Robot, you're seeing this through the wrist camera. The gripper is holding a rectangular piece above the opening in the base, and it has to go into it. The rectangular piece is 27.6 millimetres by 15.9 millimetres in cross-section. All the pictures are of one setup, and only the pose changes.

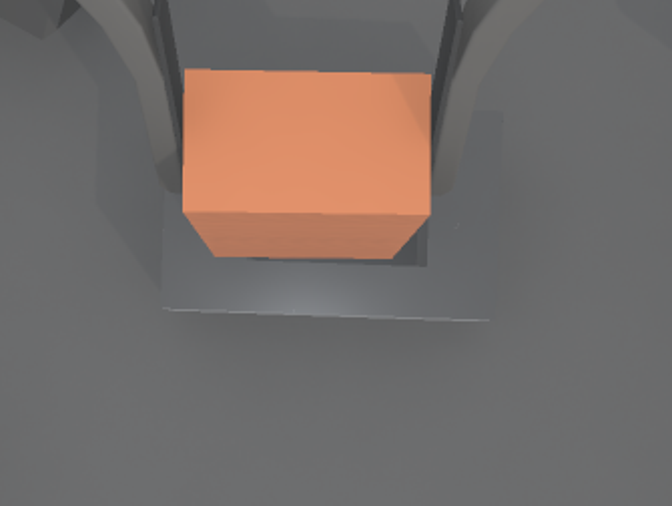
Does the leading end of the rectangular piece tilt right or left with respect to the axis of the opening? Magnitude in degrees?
Left, 1°

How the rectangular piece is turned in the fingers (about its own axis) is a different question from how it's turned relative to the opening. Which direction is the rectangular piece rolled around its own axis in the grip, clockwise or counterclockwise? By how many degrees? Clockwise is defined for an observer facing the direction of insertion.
0°

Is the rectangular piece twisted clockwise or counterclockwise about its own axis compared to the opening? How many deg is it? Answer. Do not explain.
Counterclockwise, 2°

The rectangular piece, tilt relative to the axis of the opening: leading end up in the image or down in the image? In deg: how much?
Down, 3°
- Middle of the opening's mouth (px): (338, 210)

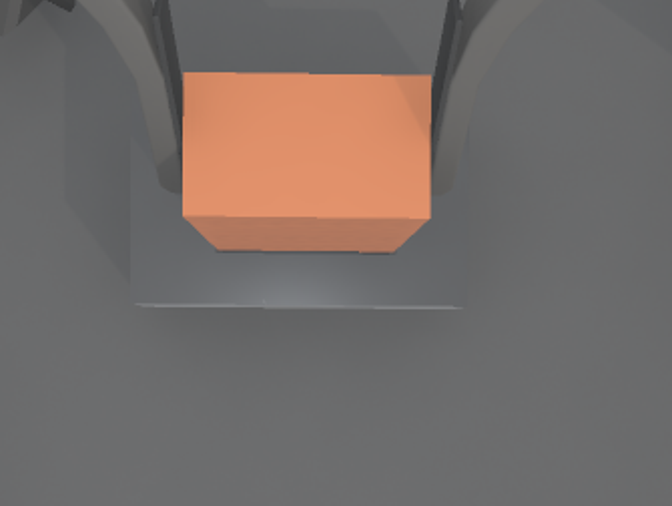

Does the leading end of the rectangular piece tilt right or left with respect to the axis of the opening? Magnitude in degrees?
0°

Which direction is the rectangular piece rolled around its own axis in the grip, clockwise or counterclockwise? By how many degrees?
0°

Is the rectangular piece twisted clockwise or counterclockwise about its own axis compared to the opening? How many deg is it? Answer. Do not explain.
0°

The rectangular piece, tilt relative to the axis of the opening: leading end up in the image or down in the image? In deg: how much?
0°
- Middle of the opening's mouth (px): (306, 200)

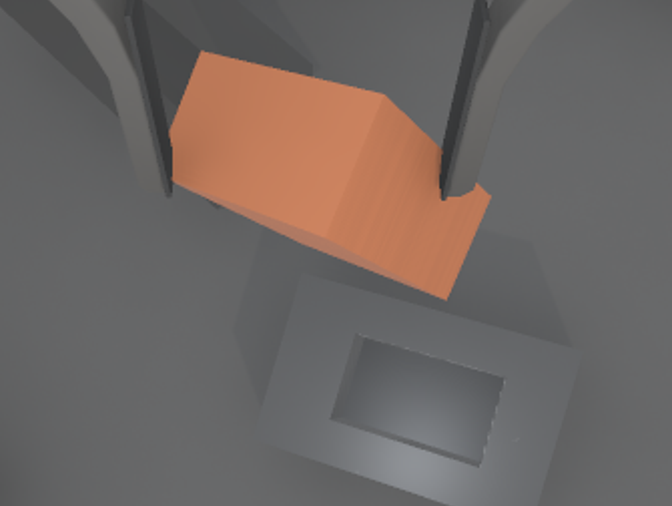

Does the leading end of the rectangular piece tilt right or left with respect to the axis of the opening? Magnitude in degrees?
Right, 19°

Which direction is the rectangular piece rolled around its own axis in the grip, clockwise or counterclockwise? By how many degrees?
Clockwise, 26°

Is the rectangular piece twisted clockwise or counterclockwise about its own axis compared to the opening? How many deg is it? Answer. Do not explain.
Clockwise, 7°

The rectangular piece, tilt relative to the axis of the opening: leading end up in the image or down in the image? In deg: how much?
Down, 5°
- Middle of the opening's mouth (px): (416, 399)

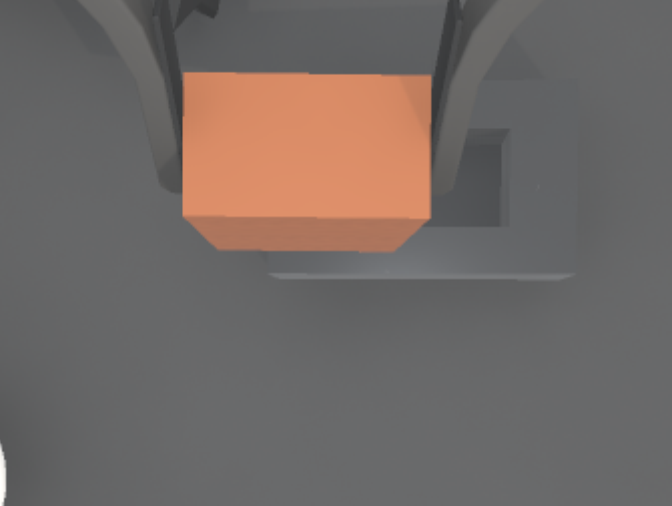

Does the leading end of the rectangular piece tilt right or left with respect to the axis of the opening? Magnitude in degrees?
Left, 7°

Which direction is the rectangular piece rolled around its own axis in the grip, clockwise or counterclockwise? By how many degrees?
0°

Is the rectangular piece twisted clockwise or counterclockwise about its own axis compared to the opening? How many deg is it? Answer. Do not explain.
0°
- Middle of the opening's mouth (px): (425, 178)

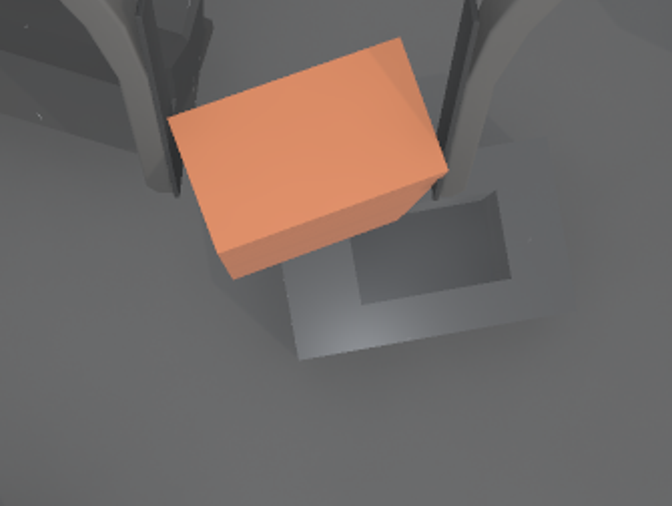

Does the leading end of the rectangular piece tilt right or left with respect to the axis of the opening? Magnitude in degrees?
Left, 2°

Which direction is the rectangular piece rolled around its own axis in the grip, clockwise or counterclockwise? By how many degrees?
Counterclockwise, 21°

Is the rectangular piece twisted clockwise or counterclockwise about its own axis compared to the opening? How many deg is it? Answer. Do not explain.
Counterclockwise, 10°

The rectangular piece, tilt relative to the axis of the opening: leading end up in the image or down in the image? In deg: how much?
0°
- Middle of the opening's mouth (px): (428, 247)

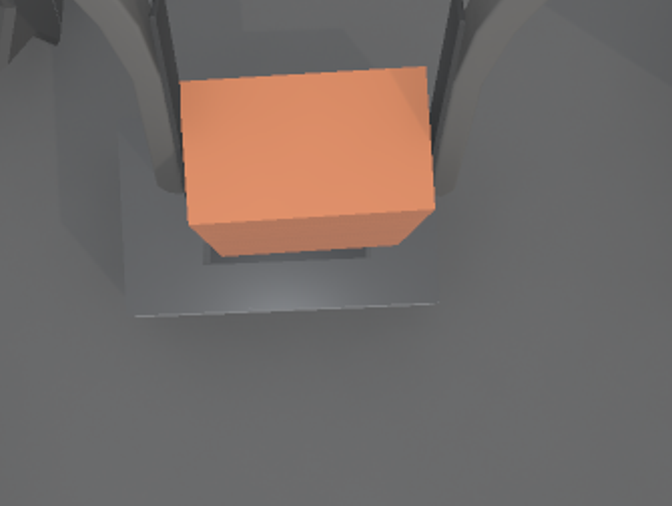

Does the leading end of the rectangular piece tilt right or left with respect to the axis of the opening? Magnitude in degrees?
0°

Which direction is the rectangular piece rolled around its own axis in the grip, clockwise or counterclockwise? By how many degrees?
Counterclockwise, 4°

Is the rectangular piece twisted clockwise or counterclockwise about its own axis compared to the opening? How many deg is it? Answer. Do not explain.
Counterclockwise, 1°

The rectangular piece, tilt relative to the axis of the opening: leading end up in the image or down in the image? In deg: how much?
0°
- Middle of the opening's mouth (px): (285, 211)

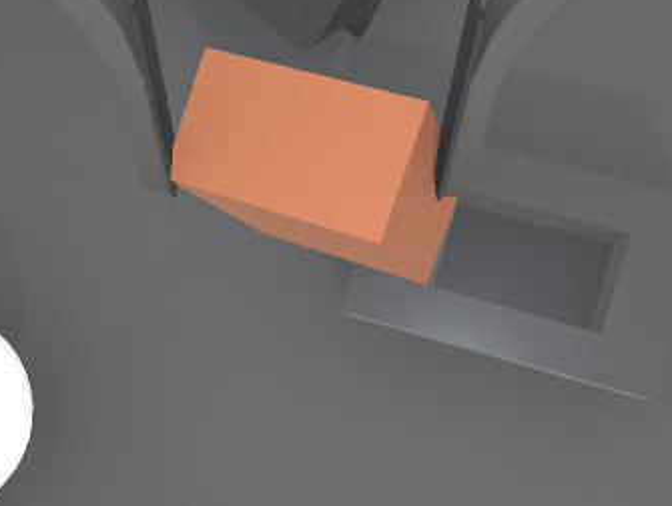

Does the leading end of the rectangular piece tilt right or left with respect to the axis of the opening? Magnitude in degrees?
Right, 8°

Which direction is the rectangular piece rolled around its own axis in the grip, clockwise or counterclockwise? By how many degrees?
Clockwise, 19°

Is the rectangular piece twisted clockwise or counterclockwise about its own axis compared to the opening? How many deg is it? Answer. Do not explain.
Clockwise, 3°

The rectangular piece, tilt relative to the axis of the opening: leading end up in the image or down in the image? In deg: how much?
Down, 2°
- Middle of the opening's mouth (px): (528, 260)

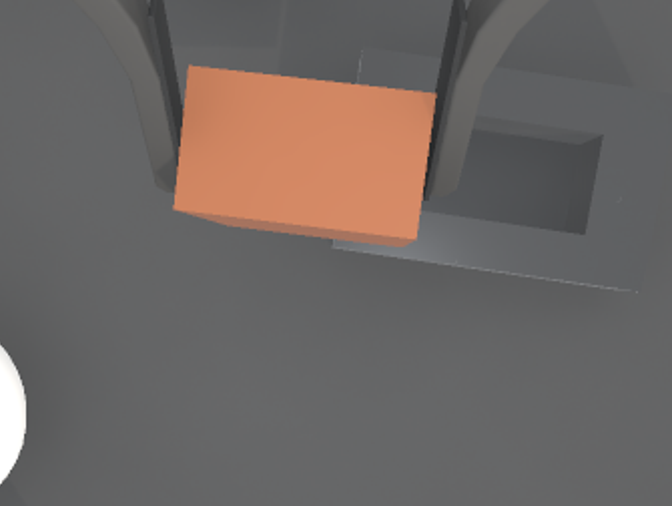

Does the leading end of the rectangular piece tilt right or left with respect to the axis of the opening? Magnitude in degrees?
Right, 4°

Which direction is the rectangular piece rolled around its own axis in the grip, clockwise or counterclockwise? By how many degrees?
Clockwise, 7°

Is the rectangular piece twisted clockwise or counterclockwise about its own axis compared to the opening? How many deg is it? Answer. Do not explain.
Counterclockwise, 1°

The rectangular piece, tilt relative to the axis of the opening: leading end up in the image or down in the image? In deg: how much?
0°
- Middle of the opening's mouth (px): (510, 172)
